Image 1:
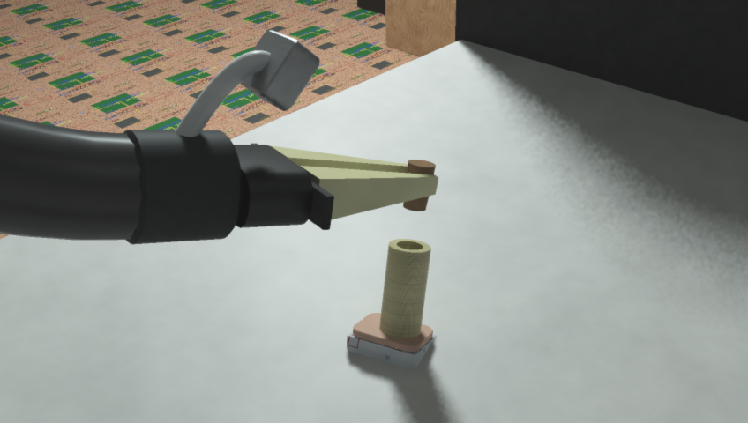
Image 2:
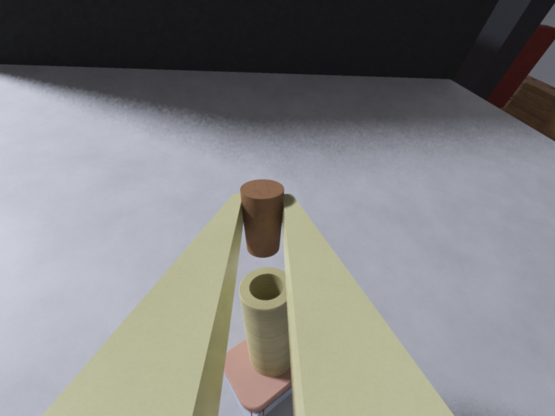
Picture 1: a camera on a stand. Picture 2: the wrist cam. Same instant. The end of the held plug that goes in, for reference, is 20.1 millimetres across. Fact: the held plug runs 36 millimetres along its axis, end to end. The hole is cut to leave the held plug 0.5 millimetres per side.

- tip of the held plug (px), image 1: (414, 207)
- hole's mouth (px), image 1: (409, 245)
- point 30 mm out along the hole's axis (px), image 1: (414, 208)
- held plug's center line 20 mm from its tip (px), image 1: (418, 183)
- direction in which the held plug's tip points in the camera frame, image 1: [-0.14, 0.94, 0.32]
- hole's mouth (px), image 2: (266, 286)
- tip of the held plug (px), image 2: (263, 247)
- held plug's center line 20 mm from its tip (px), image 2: (262, 216)
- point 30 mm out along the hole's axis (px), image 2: (263, 248)
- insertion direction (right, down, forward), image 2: [0.04, 0.85, 0.53]
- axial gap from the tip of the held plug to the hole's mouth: 31.0 mm
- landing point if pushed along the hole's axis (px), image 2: (266, 286)
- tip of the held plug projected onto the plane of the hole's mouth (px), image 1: (409, 245)
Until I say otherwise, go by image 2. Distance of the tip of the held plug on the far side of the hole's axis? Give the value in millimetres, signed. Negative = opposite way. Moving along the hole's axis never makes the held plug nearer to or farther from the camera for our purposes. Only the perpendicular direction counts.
0.0
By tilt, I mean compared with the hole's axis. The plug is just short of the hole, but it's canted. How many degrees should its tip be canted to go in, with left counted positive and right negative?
-2.9°
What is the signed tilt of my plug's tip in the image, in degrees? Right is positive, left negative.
-2.9°
